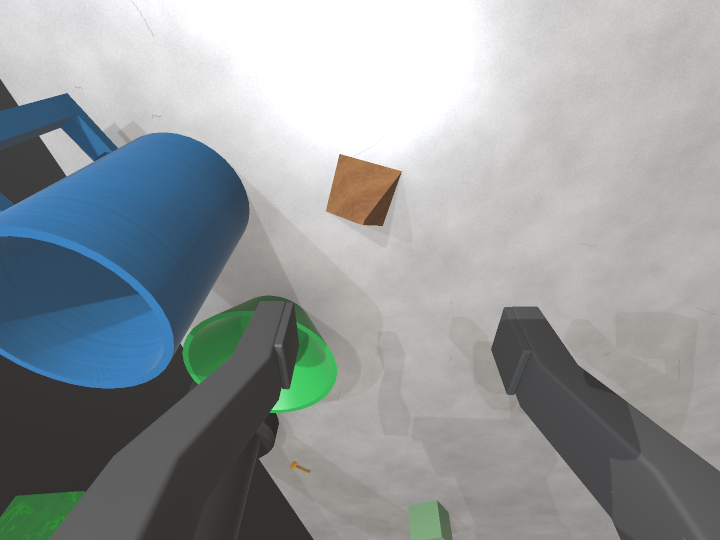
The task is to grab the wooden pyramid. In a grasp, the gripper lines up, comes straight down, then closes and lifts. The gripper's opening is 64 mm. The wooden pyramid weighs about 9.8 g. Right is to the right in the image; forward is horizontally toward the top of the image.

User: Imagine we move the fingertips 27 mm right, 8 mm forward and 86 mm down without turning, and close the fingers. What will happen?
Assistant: A finger hits the wooden pyramid on the way in.
